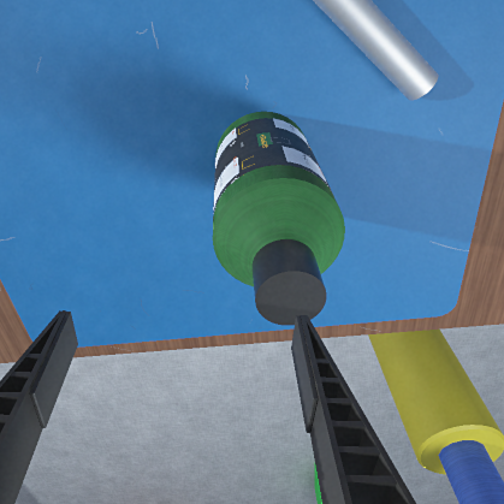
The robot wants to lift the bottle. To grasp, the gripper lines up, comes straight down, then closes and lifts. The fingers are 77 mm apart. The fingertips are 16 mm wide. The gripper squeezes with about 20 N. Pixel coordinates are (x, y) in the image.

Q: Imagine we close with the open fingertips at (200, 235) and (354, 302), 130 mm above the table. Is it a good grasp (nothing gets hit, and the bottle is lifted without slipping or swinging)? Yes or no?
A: Yes
